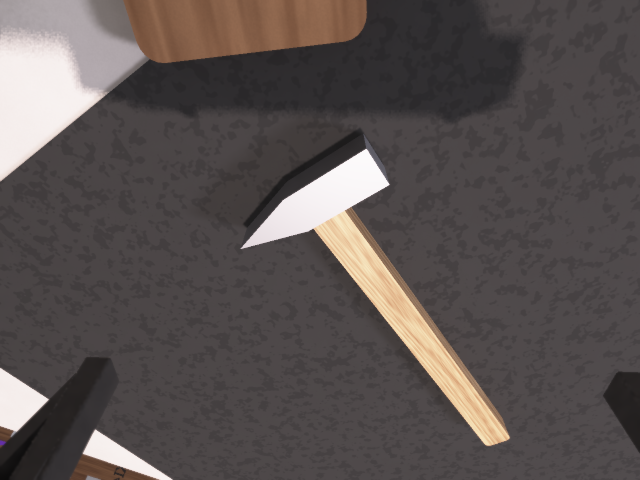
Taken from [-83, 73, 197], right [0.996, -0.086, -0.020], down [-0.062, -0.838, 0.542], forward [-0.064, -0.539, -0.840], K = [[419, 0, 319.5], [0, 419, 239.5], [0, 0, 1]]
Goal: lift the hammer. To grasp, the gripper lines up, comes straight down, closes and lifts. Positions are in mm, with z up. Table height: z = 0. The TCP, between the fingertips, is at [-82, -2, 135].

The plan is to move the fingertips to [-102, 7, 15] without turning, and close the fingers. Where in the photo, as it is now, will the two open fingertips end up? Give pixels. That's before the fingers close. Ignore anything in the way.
[180, 146] and [418, 151]

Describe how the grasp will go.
A finger catches its edge, and pushes it aside.

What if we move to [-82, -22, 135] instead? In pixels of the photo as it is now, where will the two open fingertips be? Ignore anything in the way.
[145, 424] and [584, 437]

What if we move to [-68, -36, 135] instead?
[212, 453] and [626, 465]

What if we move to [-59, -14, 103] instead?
[253, 305] and [616, 314]

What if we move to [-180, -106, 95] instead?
[25, 460] and [264, 467]

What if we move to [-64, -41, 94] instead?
[255, 346] and [563, 355]

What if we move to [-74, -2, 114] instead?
[180, 302] and [593, 313]

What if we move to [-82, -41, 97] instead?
[203, 355] and [513, 364]
